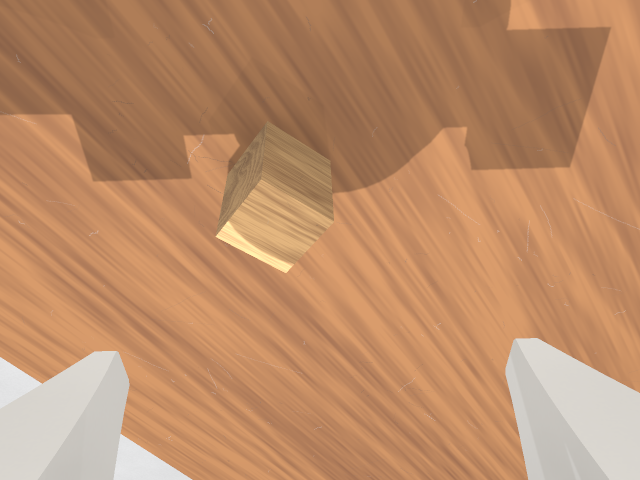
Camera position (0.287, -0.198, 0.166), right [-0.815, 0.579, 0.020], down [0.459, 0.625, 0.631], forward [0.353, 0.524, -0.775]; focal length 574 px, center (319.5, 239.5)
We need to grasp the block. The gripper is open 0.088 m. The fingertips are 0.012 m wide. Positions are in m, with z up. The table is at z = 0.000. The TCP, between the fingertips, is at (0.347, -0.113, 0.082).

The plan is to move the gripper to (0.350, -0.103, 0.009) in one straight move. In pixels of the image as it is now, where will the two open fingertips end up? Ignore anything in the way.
(191, 211) and (451, 203)

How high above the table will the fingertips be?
0.009 m

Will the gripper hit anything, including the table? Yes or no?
No

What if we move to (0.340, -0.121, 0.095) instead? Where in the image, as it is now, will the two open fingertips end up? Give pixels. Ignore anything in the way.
(104, 384) and (545, 371)

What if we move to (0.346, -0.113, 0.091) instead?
(116, 397) and (524, 385)

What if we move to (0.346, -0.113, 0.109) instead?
(92, 479) and (553, 465)
